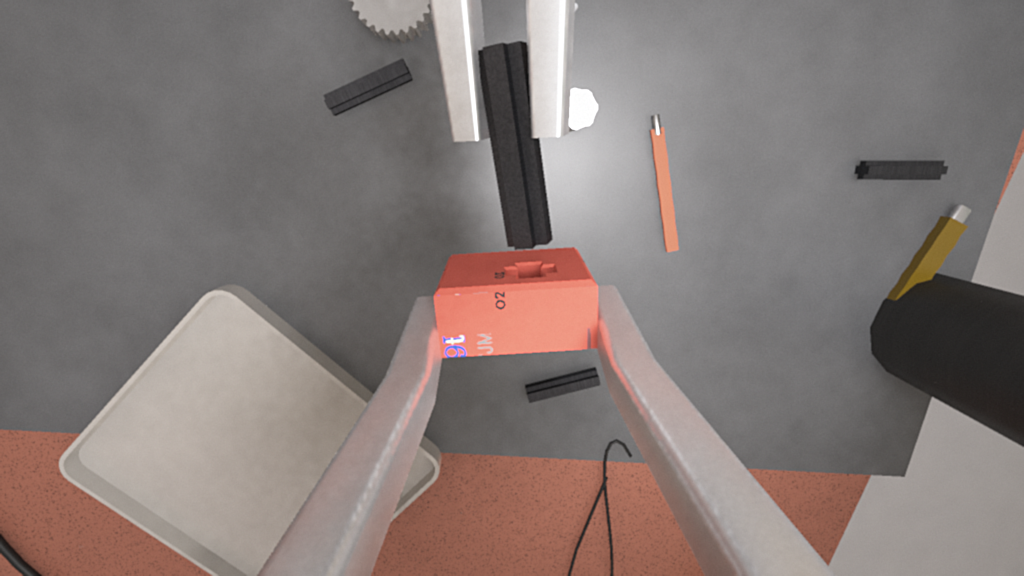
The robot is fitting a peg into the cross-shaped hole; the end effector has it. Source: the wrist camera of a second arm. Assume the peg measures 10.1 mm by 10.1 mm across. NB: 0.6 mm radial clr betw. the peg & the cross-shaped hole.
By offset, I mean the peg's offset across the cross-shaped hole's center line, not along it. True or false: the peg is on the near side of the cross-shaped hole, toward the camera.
False
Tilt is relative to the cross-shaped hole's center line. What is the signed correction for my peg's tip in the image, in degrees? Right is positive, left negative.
-5.5°
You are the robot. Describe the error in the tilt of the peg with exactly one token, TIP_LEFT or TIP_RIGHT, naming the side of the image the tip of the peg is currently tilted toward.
TIP_RIGHT
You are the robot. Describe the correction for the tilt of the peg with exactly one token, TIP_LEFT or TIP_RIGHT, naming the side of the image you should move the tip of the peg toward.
TIP_LEFT
